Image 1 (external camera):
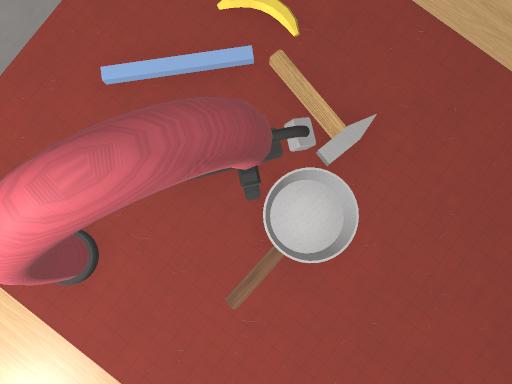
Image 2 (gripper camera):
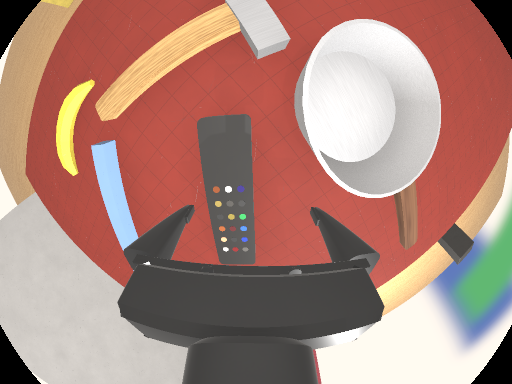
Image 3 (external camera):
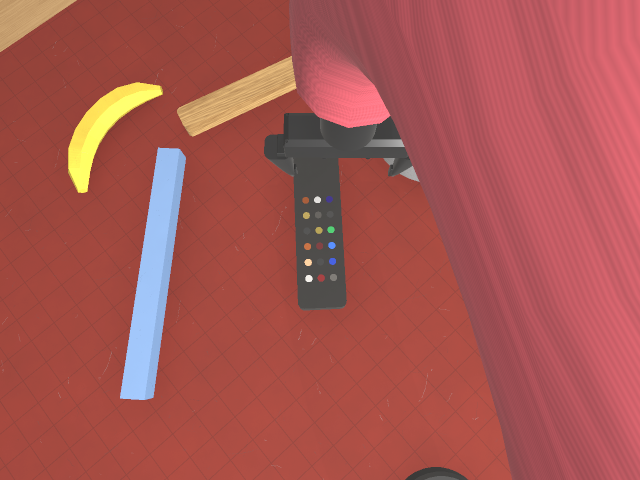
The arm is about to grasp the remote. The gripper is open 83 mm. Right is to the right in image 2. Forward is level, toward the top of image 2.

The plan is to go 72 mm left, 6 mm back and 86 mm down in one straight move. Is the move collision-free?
No
